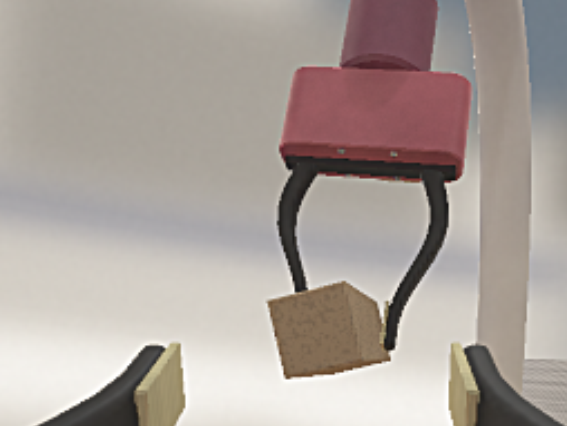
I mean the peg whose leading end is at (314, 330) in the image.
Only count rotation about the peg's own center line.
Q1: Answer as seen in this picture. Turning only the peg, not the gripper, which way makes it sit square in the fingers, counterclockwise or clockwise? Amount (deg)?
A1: clockwise, 19°
